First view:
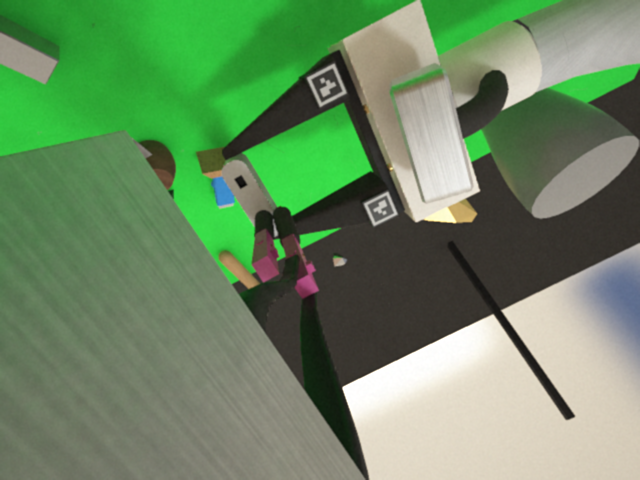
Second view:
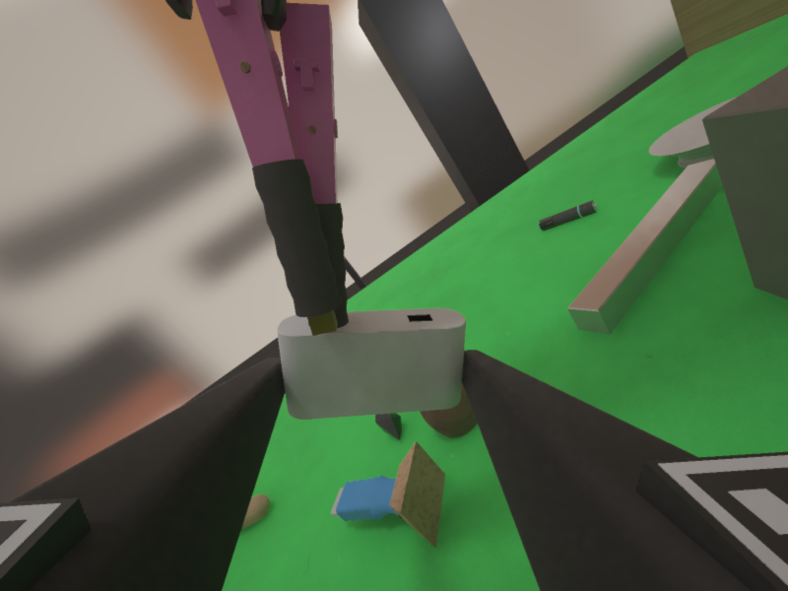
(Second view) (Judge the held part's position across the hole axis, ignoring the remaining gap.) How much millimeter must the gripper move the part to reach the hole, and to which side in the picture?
23.2 mm to the right
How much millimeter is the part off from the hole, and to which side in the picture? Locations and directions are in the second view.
23.2 mm to the left
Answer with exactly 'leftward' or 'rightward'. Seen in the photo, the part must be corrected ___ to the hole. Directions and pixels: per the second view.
rightward
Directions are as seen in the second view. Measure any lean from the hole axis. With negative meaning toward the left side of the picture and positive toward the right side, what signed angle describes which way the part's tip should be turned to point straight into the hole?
-10°
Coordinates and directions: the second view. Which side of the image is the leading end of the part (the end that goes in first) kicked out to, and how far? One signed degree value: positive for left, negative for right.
-10°
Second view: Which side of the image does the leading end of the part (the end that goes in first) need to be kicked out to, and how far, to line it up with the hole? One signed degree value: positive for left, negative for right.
10°
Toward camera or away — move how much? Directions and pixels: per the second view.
11.7 mm away from the camera.
